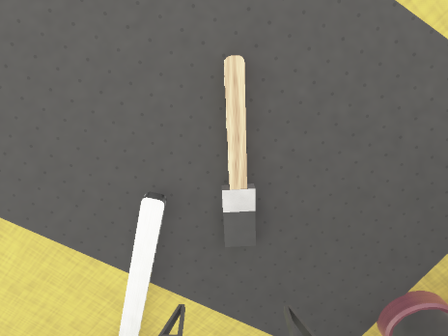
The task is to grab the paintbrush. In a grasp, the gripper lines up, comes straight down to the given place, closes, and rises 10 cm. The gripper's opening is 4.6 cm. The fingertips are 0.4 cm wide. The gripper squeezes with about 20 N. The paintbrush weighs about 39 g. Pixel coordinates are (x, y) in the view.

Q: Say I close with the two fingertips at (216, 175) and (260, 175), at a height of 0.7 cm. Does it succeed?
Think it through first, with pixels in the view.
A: Way in: clear.
The fingers overlap it by 0.5 cm from their tips.
Width at the pads: 1.7 cm
Once gripped, the pads press on it head-on.
Weight: about 39 g
Center of mass: (237, 175), 0.0 cm horizontally from the middle of where it's gripped
The pads can hold that.
Answer: Yes
